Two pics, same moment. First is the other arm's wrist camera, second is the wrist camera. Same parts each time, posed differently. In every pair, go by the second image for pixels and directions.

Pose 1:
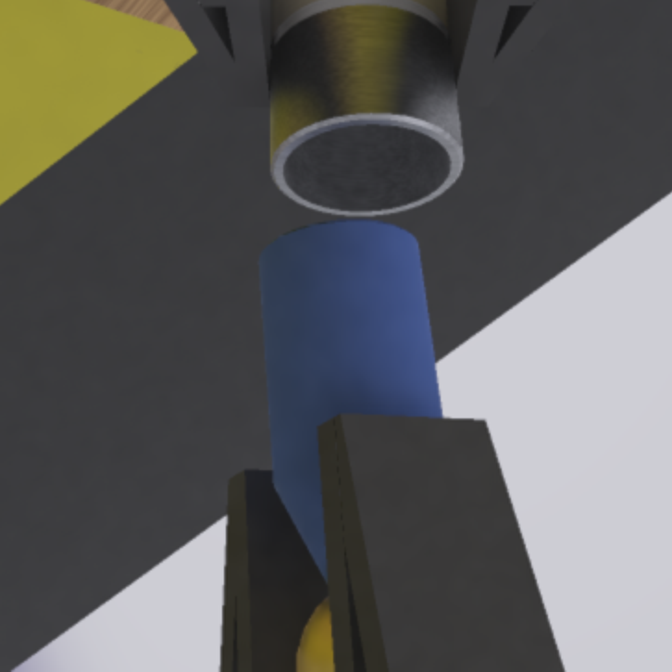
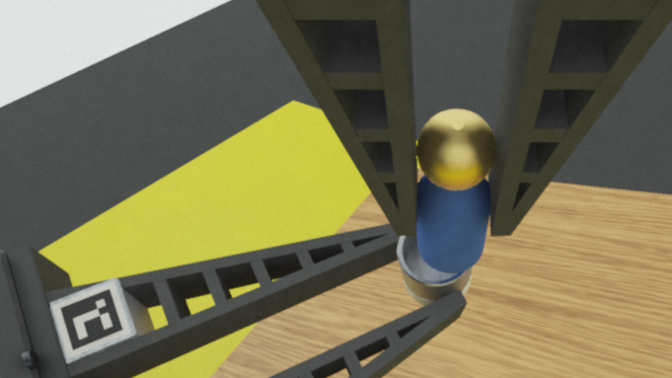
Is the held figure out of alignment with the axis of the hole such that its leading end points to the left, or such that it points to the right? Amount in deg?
1° left

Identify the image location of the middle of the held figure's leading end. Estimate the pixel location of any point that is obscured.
(450, 243)

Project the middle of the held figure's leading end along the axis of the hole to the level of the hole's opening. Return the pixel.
(450, 254)

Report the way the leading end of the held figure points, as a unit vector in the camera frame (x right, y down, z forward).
[0.00, 0.43, 0.90]

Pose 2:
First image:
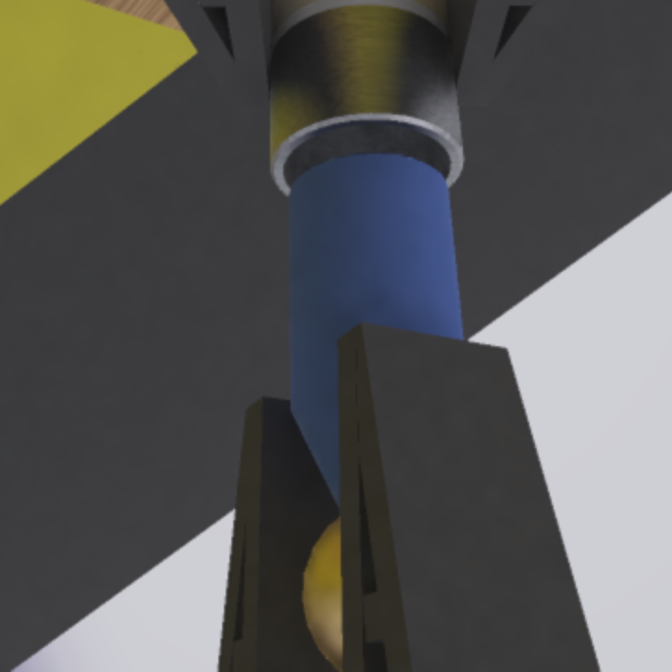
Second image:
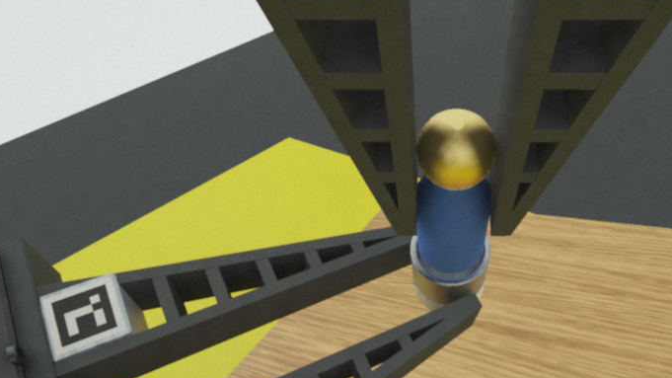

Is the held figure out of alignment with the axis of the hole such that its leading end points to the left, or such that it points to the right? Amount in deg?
0°

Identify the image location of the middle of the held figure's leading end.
(450, 243)

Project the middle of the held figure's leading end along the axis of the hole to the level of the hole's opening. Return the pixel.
(450, 248)

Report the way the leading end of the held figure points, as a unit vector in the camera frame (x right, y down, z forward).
[0.00, 0.43, 0.90]
